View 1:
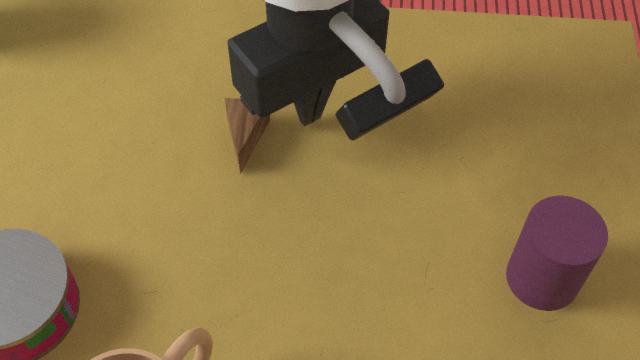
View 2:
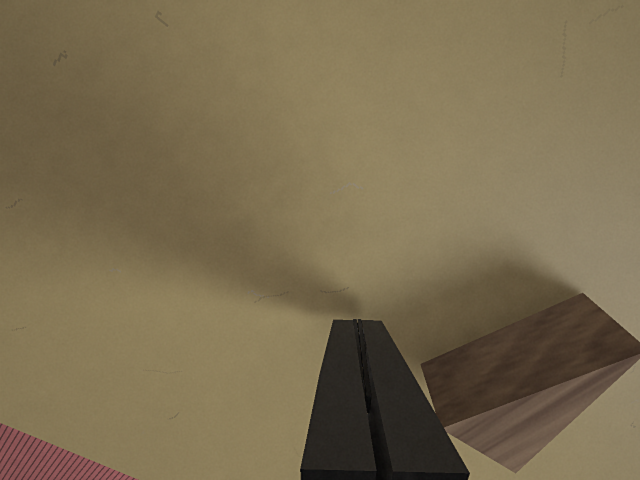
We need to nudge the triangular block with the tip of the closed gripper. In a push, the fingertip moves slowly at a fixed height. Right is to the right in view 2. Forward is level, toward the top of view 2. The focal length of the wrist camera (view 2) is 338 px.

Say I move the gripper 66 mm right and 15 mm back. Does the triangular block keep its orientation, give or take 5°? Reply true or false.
false
